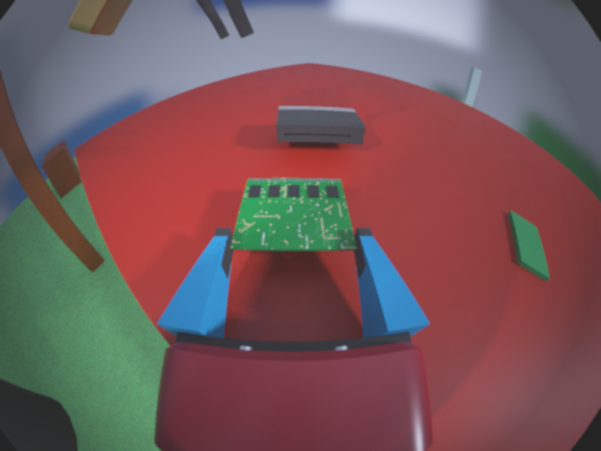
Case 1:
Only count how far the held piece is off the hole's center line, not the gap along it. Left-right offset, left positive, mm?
25 mm
